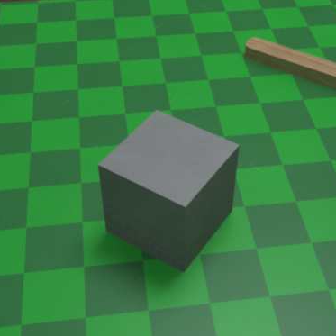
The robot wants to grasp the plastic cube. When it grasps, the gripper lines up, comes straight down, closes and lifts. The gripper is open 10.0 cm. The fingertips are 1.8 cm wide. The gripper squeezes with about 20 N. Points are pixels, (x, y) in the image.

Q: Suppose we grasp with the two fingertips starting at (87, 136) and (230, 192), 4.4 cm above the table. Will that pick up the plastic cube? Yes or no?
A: Yes
